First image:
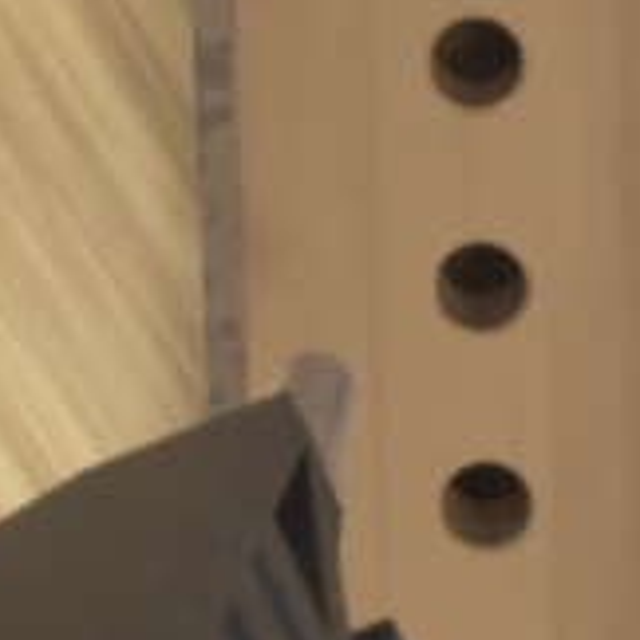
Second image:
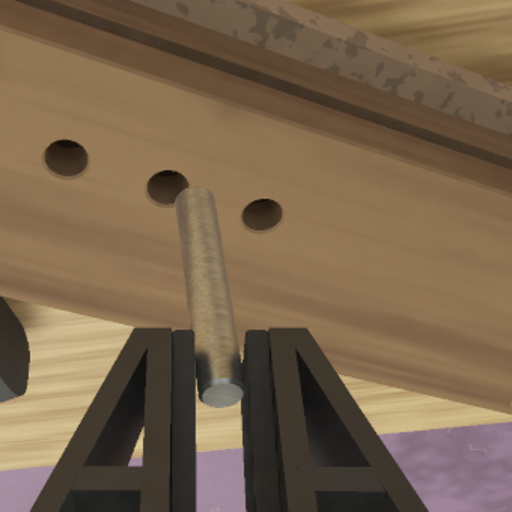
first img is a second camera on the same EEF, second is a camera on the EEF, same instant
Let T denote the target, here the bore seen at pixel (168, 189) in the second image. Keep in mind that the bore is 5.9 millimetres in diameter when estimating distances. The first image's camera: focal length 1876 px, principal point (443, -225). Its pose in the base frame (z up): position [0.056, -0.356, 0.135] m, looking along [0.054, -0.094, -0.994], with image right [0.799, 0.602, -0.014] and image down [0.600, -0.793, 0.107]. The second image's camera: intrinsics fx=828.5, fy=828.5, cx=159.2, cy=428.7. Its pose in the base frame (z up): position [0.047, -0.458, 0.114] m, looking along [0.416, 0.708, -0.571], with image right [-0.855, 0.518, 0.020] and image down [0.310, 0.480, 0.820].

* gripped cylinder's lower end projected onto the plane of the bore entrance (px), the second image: (190, 132)
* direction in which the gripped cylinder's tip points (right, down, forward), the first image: [0.03, -0.06, 1.00]
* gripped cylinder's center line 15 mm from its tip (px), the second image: (207, 290)
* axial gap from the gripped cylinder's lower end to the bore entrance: 0.013 m
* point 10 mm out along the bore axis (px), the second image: (170, 238)
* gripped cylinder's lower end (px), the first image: (313, 391)

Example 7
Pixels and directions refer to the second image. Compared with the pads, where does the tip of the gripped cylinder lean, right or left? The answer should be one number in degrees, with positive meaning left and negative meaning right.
5.0
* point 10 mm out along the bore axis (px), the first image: (481, 354)
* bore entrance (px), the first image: (480, 288)
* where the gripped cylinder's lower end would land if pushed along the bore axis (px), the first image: (331, 299)

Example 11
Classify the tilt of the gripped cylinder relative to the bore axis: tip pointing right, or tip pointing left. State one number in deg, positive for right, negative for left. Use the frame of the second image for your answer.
-2.9

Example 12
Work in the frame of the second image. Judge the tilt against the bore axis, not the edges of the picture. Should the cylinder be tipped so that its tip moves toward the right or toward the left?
Its tip should move toward the right.

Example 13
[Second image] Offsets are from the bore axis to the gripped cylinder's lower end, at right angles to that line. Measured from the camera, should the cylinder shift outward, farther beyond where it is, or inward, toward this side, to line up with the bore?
Outward

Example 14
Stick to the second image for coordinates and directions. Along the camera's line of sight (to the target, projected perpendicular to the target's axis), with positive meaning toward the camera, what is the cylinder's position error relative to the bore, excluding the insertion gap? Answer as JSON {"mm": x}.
{"mm": 9}
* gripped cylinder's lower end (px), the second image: (194, 200)

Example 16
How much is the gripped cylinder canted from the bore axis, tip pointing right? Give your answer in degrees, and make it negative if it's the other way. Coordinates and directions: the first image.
1.3

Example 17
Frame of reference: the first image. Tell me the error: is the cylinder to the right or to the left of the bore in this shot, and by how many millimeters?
To the left, 9 millimeters
